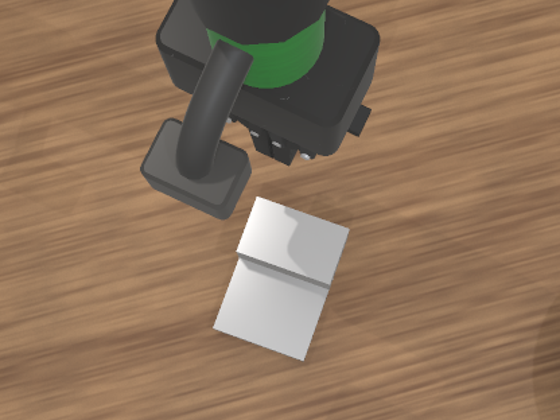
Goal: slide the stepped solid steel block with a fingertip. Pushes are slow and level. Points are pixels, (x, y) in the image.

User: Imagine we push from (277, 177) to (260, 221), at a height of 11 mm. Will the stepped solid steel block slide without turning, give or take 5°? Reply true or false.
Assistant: false

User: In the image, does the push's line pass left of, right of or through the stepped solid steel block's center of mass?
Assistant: Left of it

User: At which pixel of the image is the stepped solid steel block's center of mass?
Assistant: (287, 262)

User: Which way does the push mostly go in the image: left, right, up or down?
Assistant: down
